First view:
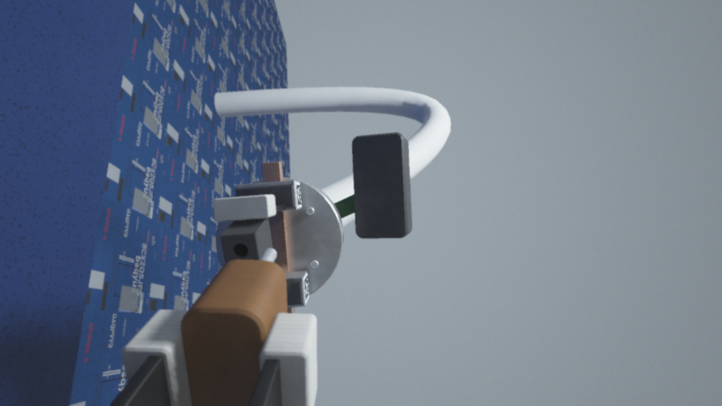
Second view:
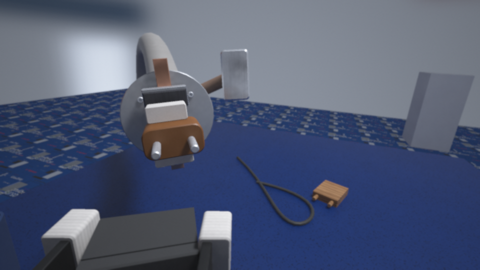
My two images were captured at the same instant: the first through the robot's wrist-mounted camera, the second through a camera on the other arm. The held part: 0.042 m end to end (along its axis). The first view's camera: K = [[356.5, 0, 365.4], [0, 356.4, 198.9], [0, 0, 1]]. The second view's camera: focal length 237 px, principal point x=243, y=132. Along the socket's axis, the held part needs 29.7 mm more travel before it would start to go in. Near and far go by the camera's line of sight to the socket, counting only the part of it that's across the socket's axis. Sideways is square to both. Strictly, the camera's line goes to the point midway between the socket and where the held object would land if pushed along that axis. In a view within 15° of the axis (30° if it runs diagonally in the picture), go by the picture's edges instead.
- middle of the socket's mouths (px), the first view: x=244, y=271
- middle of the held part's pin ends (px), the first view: x=271, y=278
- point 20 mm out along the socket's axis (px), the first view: x=228, y=295
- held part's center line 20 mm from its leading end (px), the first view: x=254, y=314
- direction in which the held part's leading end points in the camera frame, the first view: [0.00, -0.31, 0.95]
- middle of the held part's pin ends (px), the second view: x=175, y=152
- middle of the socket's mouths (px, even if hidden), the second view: x=150, y=228
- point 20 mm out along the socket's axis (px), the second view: x=155, y=200
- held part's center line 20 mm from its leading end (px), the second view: x=174, y=141
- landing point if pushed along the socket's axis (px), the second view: x=175, y=181
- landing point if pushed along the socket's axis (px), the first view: x=286, y=244

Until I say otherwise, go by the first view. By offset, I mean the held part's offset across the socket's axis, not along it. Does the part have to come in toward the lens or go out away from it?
out

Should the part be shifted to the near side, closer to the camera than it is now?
No

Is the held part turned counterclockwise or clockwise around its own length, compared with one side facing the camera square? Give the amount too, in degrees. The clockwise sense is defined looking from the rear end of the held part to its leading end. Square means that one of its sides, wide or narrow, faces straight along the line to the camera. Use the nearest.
25 degrees counterclockwise

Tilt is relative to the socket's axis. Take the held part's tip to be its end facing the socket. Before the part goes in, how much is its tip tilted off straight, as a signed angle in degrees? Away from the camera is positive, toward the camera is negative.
-4°

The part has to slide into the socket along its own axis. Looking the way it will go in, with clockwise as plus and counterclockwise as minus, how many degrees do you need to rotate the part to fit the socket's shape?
-6°

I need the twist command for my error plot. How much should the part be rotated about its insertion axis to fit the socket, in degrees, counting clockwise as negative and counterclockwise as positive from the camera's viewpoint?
6°

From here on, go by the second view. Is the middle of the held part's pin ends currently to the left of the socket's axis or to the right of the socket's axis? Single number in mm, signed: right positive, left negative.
7.6

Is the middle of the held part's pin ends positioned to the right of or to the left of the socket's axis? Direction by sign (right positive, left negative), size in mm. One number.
7.6
